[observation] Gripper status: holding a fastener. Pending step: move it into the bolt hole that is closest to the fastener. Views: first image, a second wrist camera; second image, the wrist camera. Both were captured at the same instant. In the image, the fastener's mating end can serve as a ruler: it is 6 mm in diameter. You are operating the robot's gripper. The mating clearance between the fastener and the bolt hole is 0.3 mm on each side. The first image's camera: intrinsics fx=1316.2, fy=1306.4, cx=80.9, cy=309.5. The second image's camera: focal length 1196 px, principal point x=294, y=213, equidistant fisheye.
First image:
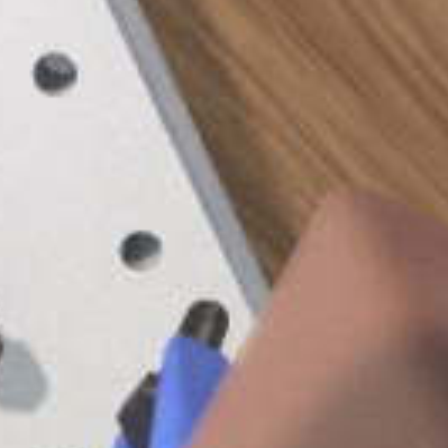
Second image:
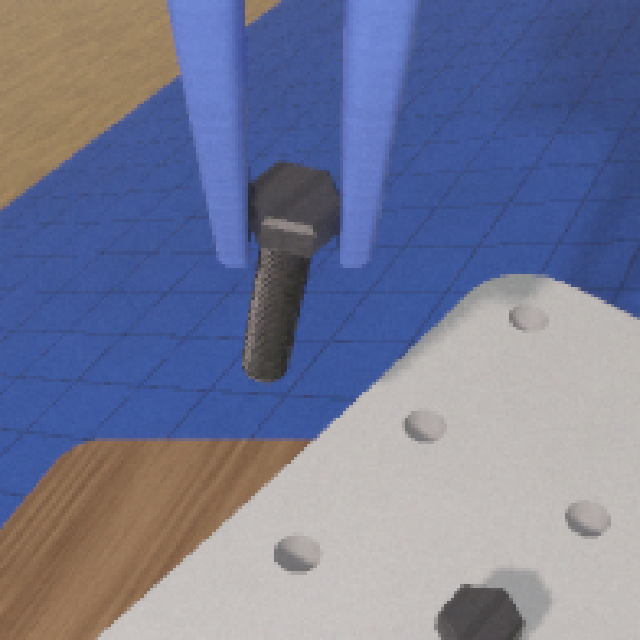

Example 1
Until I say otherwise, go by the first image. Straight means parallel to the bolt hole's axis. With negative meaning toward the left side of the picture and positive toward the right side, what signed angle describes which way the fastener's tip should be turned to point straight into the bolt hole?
-11.8°
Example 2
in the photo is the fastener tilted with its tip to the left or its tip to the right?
right
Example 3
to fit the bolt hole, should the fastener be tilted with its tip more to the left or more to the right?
left
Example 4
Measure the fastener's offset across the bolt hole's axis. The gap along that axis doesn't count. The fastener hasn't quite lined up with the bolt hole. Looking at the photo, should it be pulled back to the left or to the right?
It should be pulled back to the left.
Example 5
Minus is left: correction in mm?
-8.9 mm
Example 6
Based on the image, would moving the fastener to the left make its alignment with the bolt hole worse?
No
